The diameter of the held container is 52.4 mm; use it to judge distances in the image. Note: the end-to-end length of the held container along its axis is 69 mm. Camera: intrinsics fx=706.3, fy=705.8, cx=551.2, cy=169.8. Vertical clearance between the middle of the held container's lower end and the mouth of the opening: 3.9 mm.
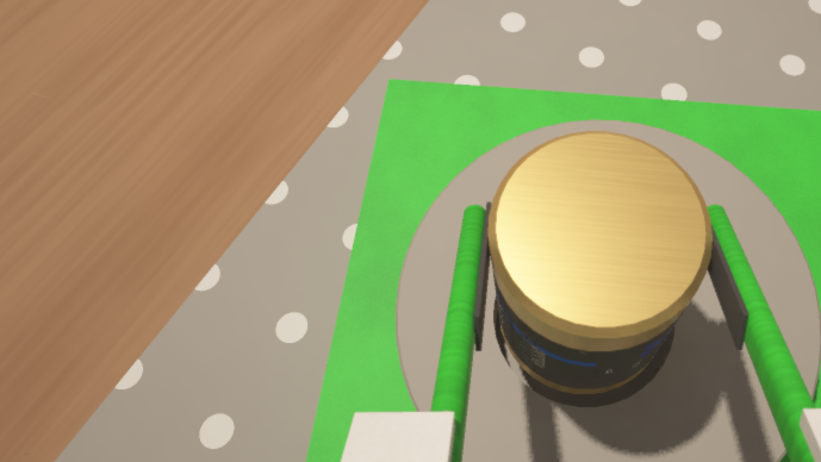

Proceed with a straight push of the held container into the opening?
Yes. It's lined up and straight, so push it straight in.
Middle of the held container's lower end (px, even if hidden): [581, 310]
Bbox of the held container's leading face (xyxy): [505, 239, 657, 388]
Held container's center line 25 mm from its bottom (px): [587, 285]
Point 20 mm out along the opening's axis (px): [589, 293]
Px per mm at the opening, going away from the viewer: 3.0
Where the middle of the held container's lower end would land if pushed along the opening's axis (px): [581, 313]
